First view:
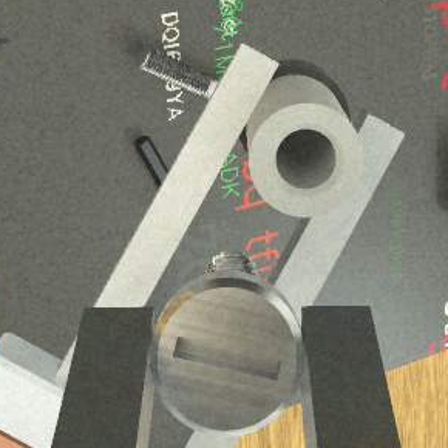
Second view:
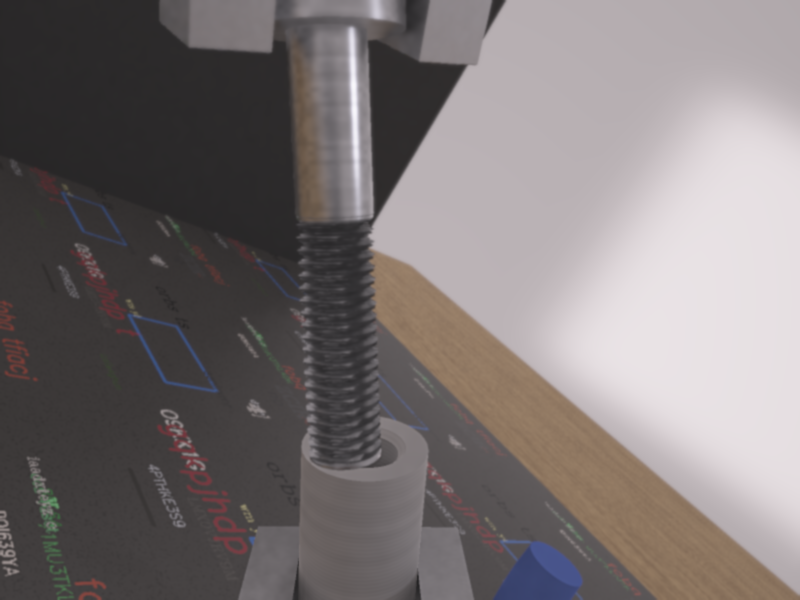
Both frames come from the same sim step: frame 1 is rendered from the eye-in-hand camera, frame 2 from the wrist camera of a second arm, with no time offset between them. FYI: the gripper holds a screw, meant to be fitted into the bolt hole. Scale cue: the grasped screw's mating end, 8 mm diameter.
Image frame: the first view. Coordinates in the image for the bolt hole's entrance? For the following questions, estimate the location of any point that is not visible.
(306, 160)
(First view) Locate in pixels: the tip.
(231, 278)
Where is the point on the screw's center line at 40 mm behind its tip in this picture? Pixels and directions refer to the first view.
(228, 338)
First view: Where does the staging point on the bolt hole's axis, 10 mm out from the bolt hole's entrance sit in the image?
(311, 175)
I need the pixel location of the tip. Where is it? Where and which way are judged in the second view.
(345, 455)
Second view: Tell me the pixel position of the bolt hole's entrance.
(365, 445)
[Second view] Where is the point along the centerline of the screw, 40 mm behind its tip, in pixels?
(328, 68)
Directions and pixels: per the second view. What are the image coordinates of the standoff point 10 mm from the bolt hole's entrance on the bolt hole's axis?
(369, 379)
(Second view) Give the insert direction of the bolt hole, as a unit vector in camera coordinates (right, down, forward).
[-0.06, 0.94, 0.33]
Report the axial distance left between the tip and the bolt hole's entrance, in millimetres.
9.5 mm
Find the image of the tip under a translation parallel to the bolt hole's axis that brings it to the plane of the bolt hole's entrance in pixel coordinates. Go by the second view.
(342, 529)
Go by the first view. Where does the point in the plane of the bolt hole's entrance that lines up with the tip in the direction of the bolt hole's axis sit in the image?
(231, 258)
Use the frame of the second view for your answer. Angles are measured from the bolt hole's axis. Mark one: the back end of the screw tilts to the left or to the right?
left
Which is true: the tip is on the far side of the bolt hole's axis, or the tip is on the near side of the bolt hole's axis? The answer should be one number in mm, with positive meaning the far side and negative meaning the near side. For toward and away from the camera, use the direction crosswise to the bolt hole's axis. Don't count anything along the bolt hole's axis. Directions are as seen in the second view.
-18.3
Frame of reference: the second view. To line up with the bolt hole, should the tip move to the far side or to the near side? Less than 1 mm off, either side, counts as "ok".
Far side
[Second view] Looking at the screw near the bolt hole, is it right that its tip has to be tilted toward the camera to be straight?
No
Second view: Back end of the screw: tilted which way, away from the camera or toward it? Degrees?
Away from the camera, 8°
